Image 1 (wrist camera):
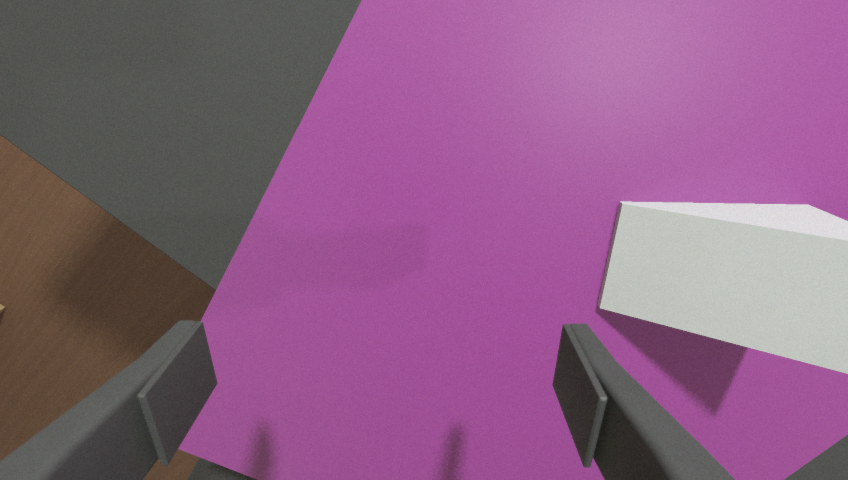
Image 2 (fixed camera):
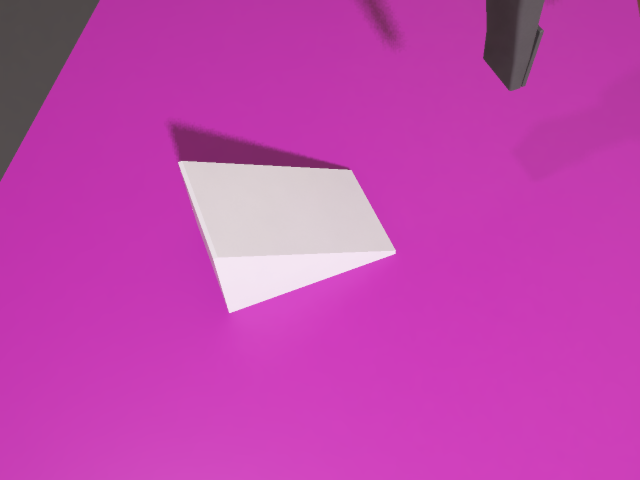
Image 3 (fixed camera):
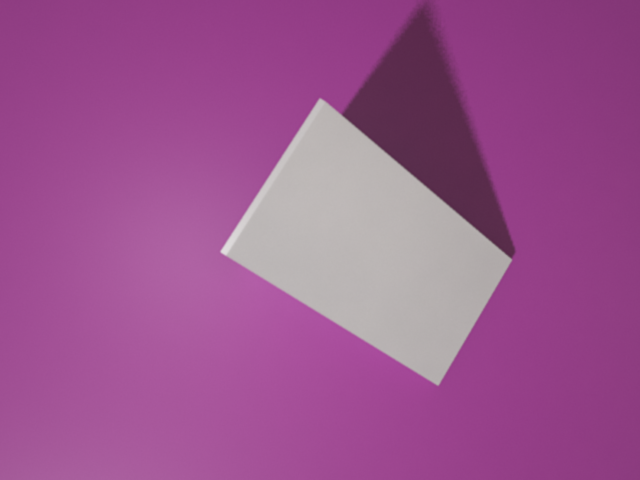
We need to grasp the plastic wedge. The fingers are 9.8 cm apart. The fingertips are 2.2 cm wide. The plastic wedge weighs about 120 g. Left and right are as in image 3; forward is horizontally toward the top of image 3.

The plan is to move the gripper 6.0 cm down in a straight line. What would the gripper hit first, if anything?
Nothing
